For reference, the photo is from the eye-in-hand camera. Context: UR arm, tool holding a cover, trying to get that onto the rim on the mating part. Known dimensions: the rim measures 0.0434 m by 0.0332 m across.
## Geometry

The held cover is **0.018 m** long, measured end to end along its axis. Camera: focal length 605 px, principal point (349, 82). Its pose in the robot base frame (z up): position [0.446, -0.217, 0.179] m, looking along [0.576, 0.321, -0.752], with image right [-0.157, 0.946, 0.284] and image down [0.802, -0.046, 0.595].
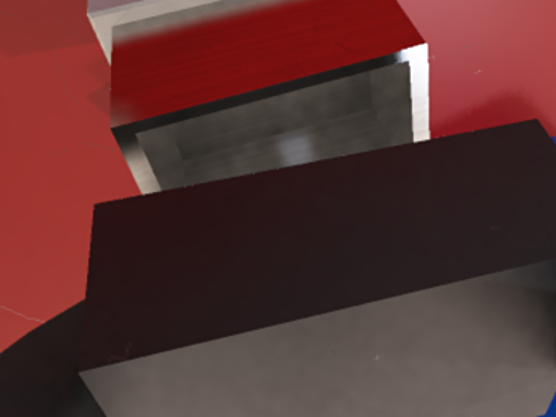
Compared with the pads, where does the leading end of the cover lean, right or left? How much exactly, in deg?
left, 15°

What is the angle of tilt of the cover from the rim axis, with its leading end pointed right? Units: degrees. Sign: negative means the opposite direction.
+3

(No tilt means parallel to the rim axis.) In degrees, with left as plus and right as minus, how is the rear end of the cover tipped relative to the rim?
+3°

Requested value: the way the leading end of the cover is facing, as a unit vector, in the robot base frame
[-0.03, 0.04, -1.00]

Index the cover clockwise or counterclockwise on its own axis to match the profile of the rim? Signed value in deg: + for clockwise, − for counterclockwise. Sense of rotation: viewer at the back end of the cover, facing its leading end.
-5

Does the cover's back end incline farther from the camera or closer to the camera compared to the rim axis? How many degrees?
farther, 1°

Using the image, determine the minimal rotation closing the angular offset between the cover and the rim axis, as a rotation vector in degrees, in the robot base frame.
[-2, -2, 0]

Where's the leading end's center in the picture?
(334, 260)

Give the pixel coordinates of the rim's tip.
(294, 167)

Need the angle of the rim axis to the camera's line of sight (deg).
47°

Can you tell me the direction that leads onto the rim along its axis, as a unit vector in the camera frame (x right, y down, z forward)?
[-0.28, -0.60, 0.75]

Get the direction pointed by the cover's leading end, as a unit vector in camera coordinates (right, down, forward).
[-0.24, -0.62, 0.75]

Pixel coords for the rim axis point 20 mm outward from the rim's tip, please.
(329, 279)

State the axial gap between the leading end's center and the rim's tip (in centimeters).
1.75 cm

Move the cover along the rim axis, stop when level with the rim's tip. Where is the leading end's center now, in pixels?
(304, 165)
